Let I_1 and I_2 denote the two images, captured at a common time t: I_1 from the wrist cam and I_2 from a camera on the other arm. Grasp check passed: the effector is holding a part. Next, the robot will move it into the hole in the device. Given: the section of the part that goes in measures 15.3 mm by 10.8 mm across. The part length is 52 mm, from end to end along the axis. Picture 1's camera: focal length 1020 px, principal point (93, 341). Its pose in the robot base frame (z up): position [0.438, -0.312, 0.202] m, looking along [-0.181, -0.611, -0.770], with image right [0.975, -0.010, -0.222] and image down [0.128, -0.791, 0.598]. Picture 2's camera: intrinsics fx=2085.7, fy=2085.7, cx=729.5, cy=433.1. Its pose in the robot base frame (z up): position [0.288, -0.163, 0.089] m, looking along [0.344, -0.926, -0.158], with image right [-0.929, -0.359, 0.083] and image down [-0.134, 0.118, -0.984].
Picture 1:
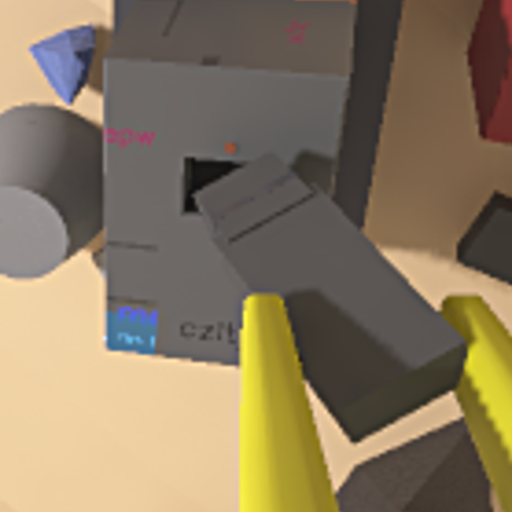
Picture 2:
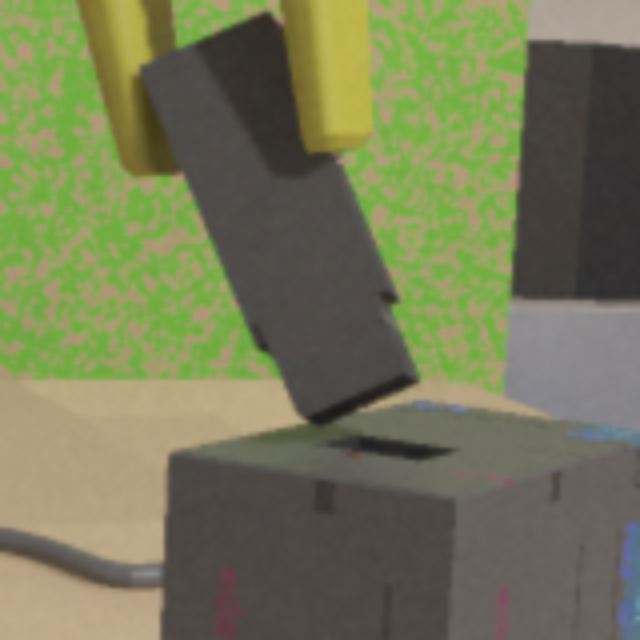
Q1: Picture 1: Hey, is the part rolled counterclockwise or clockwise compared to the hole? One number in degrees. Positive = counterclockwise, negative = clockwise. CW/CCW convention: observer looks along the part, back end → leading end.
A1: +21.8

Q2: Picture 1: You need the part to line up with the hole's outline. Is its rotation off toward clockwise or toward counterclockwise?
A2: It's off toward counterclockwise.

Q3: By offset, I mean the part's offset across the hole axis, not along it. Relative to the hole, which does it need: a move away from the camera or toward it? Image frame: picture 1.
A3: away

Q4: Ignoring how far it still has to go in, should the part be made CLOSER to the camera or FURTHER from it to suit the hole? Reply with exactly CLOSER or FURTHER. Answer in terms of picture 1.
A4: FURTHER

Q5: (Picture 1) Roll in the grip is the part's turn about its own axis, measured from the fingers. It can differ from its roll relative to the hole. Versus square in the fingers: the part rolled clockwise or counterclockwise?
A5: Counterclockwise

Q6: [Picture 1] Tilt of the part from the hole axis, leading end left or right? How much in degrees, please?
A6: 32.7° left

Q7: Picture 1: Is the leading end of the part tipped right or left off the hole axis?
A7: Left
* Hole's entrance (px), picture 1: (226, 190)
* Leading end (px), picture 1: (239, 194)
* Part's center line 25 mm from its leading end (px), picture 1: (310, 278)
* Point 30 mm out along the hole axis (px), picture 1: (203, 282)
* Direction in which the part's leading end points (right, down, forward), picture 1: [-0.34, -0.63, 0.70]
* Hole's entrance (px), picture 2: (388, 447)
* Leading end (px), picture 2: (361, 400)
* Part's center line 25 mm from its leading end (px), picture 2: (289, 229)
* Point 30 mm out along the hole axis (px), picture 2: (402, 220)
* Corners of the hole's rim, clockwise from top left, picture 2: (313, 444), (359, 434), (462, 450), (420, 461)
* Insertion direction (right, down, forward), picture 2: [-0.08, 0.98, 0.16]
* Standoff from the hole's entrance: 6 mm
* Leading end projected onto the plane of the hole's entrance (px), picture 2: (359, 447)
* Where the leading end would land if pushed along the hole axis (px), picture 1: (243, 177)

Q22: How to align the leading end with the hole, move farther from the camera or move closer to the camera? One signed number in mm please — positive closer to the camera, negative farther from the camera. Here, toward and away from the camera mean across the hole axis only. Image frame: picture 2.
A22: -1

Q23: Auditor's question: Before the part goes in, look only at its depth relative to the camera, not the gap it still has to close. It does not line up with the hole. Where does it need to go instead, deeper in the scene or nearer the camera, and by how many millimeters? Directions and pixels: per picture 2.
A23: Deeper in the scene, 1 mm
